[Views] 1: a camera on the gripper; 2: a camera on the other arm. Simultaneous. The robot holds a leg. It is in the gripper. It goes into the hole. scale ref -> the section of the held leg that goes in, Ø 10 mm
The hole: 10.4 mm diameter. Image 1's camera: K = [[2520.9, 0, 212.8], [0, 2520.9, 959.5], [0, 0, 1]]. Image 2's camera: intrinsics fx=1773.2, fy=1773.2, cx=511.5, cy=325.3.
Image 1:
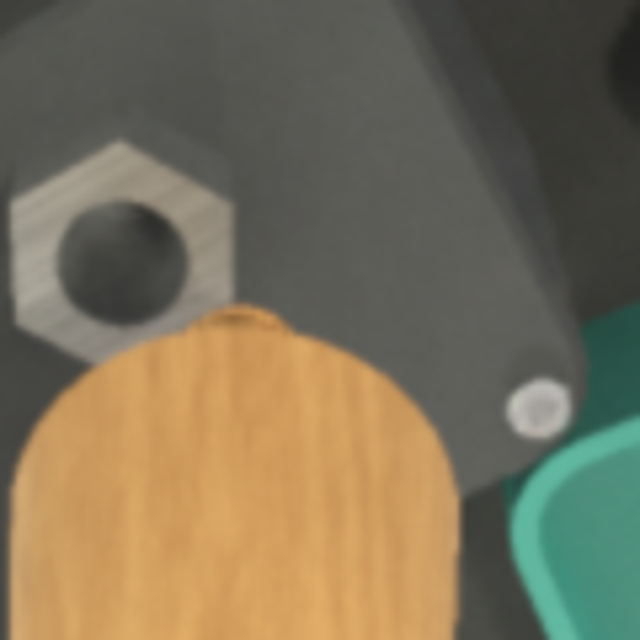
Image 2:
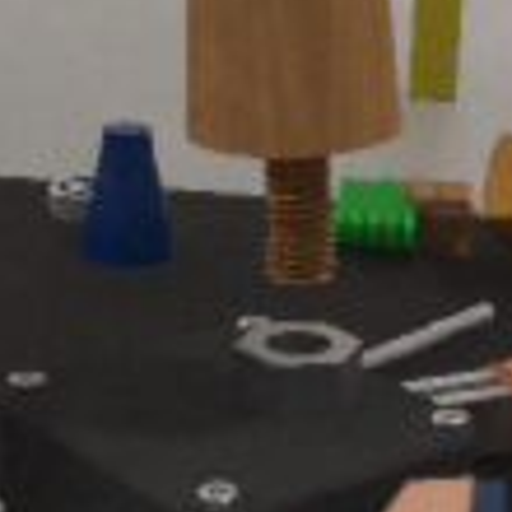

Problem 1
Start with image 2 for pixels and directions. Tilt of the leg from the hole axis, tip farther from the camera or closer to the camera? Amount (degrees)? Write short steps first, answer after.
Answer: If it were straight, the leg would be seen about 71° from end-on
It's seen about 72° from end-on
Its rear end leans 72 - 71 = 1° farther from the camera, so its tip points closer to the camera
Answer: closer, 1°
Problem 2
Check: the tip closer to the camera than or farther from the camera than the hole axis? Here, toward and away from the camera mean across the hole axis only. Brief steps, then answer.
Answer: Image 2: tip at (302, 274), hole at (299, 343)
Image 1: tip at (239, 363), hole at (122, 264)
Let g be the gap along the axis, d the offset away from image 2's camera, and s the offset to the right in image 2
s ≈ 0.1 mm
In image 2 it looks 9.9 mm out along the axis: 0.93 g + 0.36 d = 9.9
In image 1 it looks 9.1 mm across the axis (right is positive): -1.0 d + 0.09 s = 9.1
Solving: g = 14.2 mm, d = -9.1 mm
Answer: closer
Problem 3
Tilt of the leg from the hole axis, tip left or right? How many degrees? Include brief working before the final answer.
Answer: Tip at (302, 274)
30 mm back along its center line: (292, 69)
If it were straight, that would be at (310, 69)
The difference has a component of 17.9 px left
At about 7.27 px/mm, that's 17.9 / 7.27 = 2.5 mm
Its rear end leans asin(2.5 / 30) = 5° that way, so its tip points right
Answer: right, 5°
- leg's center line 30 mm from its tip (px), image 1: (232, 602)
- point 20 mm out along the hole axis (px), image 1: (115, 381)
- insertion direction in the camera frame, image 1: [0.00, -0.63, 0.78]
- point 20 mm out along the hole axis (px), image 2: (303, 217)
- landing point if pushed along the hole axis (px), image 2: (299, 365)
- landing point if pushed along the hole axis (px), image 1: (237, 282)
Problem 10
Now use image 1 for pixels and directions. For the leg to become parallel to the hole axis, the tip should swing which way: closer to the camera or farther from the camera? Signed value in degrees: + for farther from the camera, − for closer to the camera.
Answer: 5
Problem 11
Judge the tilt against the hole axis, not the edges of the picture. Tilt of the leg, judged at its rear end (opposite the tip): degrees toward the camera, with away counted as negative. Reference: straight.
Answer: -5°
